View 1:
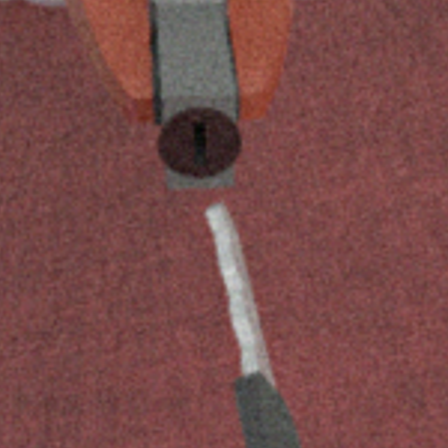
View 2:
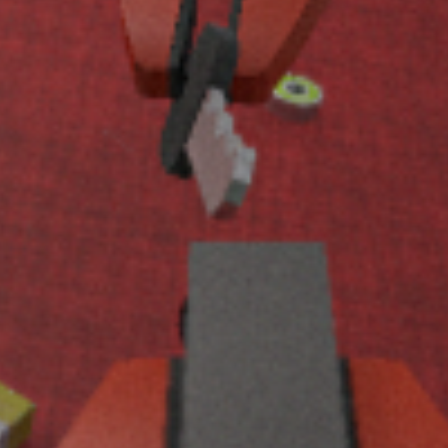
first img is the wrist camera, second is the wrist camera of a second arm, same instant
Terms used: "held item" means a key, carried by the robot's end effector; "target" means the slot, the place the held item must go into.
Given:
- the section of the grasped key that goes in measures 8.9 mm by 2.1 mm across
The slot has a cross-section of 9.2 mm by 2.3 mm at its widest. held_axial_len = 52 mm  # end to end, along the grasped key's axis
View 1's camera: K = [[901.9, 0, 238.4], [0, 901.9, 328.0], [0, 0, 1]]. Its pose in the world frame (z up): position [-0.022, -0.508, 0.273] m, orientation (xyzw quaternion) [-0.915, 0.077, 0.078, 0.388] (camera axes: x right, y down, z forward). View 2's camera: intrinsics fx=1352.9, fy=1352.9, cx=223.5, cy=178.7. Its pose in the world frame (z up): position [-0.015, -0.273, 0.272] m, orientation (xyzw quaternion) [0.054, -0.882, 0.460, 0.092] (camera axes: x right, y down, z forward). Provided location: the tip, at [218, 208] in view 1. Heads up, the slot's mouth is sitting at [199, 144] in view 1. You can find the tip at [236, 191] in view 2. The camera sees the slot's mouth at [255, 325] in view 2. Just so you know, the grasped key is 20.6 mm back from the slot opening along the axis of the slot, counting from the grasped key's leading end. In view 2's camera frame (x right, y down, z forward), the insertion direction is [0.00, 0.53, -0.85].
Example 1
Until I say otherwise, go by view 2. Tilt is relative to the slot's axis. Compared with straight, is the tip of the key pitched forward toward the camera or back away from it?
The tip is pitched forward toward the camera.
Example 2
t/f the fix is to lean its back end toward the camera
true
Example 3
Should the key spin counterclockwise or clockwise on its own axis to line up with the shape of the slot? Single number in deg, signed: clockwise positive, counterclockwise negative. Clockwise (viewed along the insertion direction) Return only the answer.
22
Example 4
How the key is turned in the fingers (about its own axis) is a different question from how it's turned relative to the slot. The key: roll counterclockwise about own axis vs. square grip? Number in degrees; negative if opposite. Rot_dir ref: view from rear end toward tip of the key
19
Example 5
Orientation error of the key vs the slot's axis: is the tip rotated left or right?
right
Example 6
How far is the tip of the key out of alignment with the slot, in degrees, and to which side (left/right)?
7 degrees, right
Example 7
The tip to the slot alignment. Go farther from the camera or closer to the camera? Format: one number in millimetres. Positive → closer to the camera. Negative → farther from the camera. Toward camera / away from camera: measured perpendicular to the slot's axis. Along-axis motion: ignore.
-2.1
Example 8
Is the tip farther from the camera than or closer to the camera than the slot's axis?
closer
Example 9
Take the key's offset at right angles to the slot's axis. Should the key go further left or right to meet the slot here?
right
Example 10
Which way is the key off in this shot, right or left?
It's off to the left.
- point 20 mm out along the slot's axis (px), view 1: [207, 216]
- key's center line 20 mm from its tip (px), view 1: [244, 317]
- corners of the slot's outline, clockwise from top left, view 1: [192, 121], [206, 121], [206, 165], [193, 165]
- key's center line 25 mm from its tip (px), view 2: [210, 131]
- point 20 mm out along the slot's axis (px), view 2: [252, 210]
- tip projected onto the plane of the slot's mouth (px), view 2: [238, 308]
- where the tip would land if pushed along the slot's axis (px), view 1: [209, 133]
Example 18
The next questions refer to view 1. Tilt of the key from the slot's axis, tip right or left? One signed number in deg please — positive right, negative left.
-6
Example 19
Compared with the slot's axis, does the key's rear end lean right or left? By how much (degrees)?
6° right
